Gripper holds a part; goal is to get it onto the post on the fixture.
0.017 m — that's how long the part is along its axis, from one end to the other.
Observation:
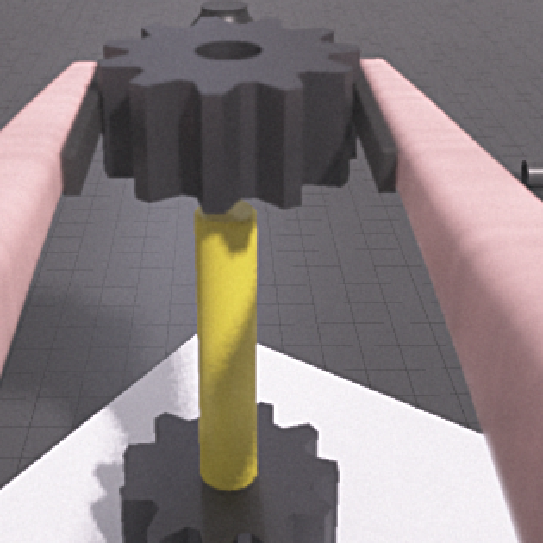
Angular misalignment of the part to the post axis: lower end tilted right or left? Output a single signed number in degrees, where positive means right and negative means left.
0

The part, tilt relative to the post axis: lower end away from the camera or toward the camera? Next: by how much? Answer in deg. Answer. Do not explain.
0 degrees

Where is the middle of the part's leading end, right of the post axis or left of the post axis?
Right

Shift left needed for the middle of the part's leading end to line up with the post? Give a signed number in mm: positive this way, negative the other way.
0.7
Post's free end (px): (225, 209)
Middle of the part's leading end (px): (229, 157)
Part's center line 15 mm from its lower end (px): (228, 61)
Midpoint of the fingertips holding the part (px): (227, 75)
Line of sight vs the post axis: 63 degrees
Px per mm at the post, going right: 6.6
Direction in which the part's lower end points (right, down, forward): [0.02, 0.94, 0.34]
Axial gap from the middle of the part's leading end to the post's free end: 8.7 mm
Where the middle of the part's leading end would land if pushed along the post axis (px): (230, 210)
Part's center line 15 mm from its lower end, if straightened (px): (228, 61)
